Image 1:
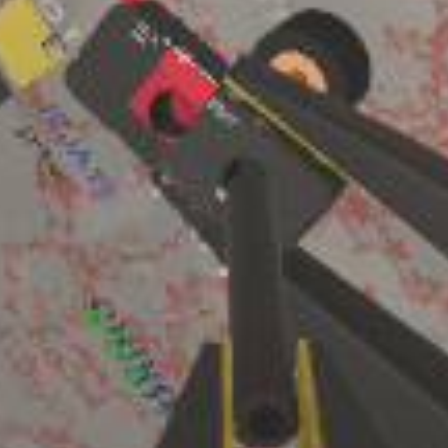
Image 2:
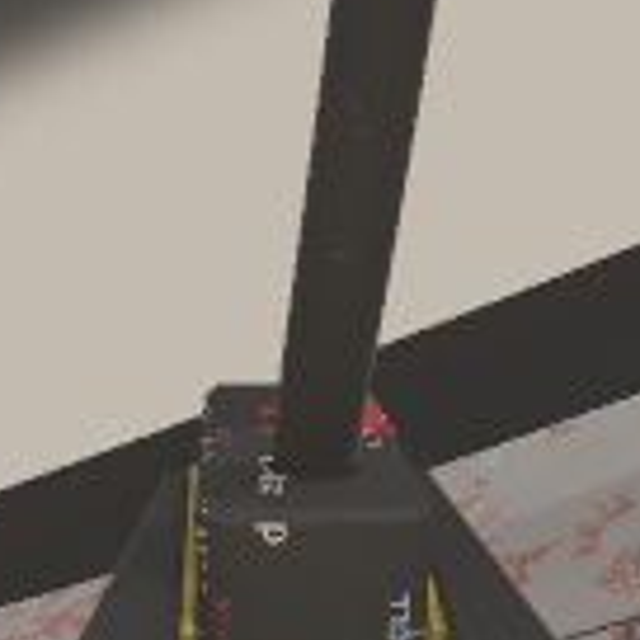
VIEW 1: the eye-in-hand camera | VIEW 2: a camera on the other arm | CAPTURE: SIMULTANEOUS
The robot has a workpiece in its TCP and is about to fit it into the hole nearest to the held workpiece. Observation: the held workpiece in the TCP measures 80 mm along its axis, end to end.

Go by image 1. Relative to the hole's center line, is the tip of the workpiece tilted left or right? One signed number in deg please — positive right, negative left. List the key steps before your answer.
Tip at (248, 193)
50 mm back along its center line: (257, 313)
If it were straight, that would be at (149, 265)
The difference has a component of 100.9 px right
At about 6.07 px/mm, that's 100.9 / 6.07 = 16.6 mm
Its rear end leans asin(16.6 / 50) = 19° that way, so its tip points left
So: -19
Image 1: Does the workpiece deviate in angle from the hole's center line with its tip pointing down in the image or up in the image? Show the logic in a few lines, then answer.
Tip at (248, 193)
50 mm back along its center line: (257, 313)
If it were straight, that would be at (149, 265)
The difference has a component of 43.9 px down in the image
At about 6.14 px/mm, that's 43.9 / 6.14 = 7.1 mm
Its rear end leans asin(7.1 / 50) = 8° that way, so its tip points up in the image
So: up
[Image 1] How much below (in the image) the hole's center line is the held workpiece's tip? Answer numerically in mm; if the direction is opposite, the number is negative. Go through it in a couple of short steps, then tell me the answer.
Tip at (248, 193), hole at (245, 181)
Gap along the axis ≈ 2.1 mm
Pushed straight in, it lands at (252, 191)
Its miss has a component of 8.6 px down in the image
Scale that way ≈ 4.92 px/mm
Offset = 8.6 / 4.92 = 1.7 mm
So: 1.7
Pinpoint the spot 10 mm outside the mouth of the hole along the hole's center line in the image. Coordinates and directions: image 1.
(228, 193)
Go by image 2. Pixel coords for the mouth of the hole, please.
(314, 466)
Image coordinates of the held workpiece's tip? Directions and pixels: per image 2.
(312, 453)
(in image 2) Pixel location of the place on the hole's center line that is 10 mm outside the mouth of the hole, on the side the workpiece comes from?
(316, 375)
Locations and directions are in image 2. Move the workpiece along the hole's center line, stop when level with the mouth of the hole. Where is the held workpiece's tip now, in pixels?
(312, 472)
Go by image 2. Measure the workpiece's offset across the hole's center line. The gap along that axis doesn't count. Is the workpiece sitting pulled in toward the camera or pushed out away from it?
Pulled in toward the camera, 2.3 mm.
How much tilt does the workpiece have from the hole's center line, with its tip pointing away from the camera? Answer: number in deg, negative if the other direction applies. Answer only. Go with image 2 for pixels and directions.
20
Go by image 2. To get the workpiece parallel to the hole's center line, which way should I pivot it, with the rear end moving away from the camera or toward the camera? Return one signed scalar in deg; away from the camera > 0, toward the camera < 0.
20
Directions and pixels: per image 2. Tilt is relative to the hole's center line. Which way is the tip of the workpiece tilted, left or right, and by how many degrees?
Left, 7 degrees
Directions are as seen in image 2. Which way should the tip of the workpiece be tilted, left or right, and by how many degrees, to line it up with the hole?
Right, 7 degrees
